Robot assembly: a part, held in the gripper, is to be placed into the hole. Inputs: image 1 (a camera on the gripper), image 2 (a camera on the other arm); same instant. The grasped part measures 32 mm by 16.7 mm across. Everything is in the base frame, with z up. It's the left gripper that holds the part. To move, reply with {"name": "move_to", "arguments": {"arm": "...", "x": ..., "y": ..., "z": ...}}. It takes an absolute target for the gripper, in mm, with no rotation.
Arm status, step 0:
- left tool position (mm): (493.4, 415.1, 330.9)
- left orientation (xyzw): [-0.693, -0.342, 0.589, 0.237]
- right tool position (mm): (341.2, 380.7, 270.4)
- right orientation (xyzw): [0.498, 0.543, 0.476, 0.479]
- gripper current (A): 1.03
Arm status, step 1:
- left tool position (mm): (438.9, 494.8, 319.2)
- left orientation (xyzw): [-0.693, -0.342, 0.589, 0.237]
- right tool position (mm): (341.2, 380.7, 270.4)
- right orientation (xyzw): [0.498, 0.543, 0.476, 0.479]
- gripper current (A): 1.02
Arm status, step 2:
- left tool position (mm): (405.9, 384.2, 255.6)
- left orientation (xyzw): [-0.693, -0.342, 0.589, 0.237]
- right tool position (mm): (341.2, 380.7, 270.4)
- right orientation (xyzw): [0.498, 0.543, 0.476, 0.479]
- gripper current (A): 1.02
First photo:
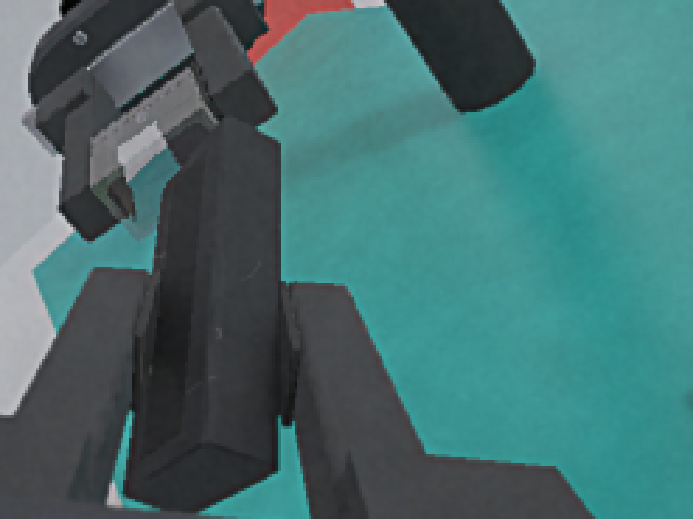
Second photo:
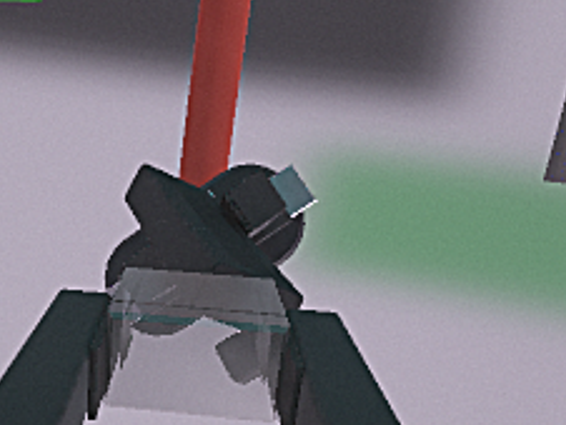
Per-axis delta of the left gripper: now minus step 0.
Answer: (-87.5, -30.9, -75.3)
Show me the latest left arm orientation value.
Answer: [-0.693, -0.342, 0.589, 0.237]
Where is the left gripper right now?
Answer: (405.9, 384.2, 255.6)
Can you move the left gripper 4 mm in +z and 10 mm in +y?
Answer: {"name": "move_to", "arguments": {"arm": "left", "x": 405.9, "y": 394.2, "z": 259.6}}
